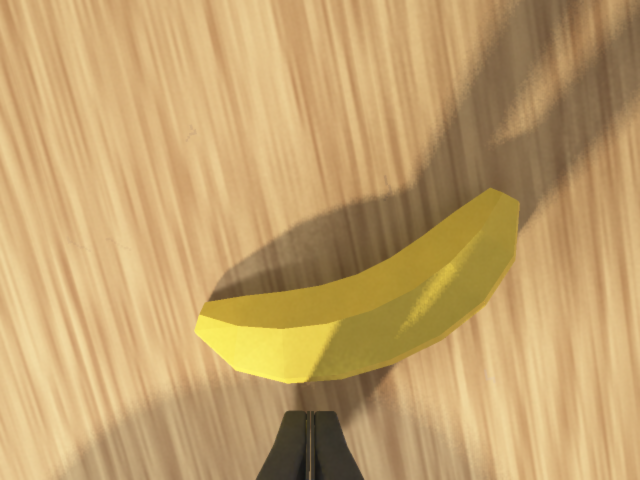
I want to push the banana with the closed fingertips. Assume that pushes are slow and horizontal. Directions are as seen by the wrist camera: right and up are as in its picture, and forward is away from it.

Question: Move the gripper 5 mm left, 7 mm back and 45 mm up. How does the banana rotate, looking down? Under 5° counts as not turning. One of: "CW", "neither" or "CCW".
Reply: CW
